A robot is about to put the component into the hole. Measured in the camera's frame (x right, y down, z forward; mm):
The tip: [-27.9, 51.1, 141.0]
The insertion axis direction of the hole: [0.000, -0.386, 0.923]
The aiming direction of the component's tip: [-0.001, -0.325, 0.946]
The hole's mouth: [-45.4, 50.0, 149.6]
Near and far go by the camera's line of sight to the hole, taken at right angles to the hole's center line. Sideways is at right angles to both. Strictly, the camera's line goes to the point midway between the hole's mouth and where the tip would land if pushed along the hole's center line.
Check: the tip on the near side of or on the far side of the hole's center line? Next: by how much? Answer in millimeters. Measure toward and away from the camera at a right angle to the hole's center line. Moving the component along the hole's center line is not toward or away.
near side, 8.1 mm
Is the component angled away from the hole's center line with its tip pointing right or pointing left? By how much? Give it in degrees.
right, 1°
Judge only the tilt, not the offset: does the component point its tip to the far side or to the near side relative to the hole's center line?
far side
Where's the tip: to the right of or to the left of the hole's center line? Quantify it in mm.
right, 15.6 mm
